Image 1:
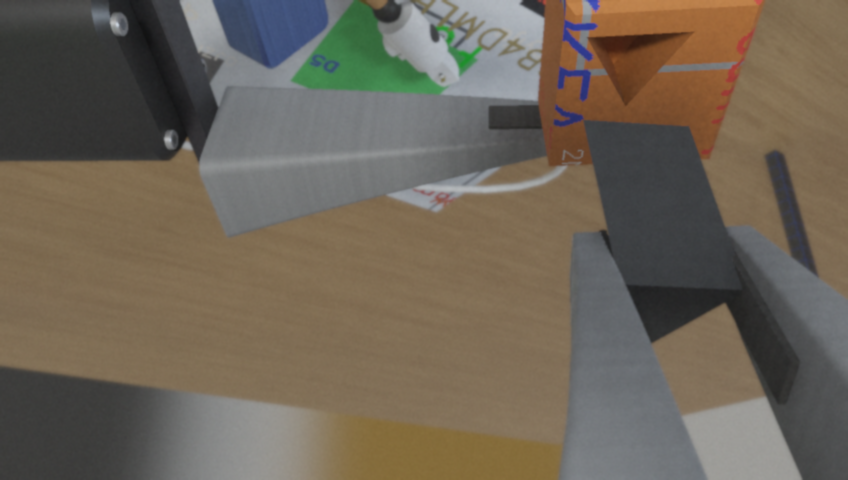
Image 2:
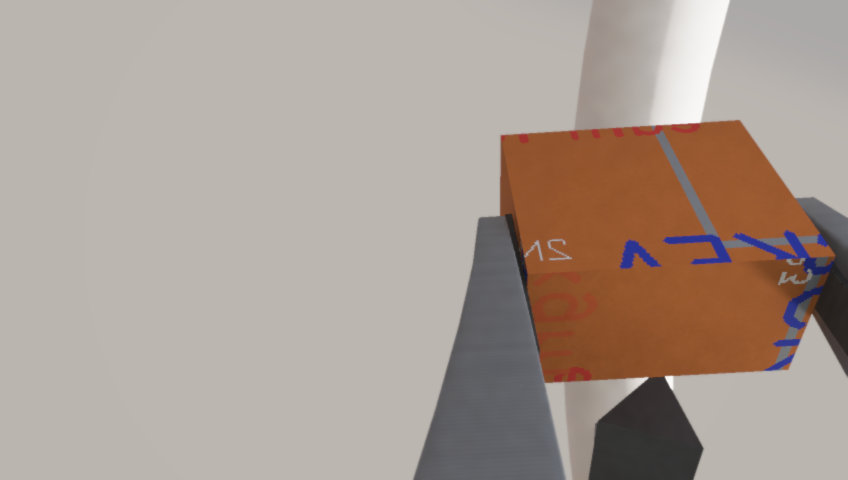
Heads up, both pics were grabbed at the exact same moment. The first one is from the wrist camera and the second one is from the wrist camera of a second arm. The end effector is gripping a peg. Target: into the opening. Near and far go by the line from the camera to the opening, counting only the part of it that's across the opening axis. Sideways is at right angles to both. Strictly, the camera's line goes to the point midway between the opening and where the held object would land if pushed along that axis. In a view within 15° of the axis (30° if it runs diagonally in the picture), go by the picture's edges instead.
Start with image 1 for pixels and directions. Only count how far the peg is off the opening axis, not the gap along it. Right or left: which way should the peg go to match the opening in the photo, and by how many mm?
Right, 6.2 mm

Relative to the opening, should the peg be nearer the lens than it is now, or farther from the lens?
Nearer

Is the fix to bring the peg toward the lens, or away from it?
Toward the lens, 1.3 mm.

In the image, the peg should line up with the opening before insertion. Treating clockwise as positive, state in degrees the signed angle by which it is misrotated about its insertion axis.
+8°
